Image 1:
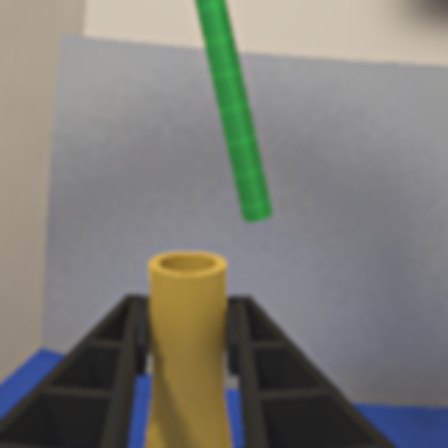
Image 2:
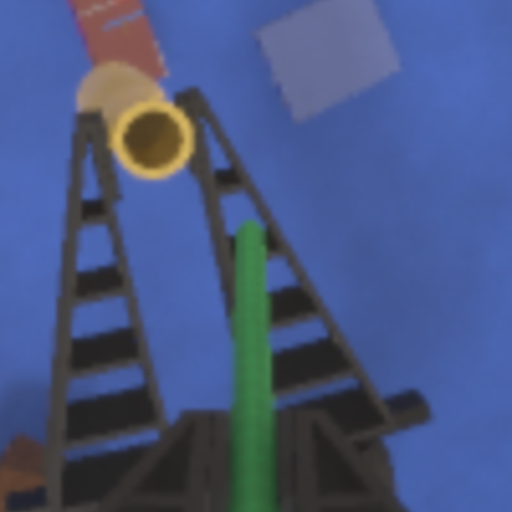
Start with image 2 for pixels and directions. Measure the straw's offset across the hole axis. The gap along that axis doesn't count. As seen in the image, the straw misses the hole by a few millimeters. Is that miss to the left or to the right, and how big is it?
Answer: To the right, 17.1 mm
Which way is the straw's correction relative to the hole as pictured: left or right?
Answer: Left
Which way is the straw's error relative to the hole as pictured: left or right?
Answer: Right
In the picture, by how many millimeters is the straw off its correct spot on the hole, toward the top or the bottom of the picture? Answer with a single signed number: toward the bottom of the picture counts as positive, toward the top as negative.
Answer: +17.3 mm
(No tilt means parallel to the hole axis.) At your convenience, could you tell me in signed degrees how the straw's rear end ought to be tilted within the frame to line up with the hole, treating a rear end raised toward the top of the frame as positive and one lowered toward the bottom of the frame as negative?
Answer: +5°
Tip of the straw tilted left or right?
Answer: Right
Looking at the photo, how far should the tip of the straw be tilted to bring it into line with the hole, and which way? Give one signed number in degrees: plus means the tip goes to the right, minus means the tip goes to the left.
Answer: -12°
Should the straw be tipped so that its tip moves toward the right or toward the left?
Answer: Its tip should move toward the left.
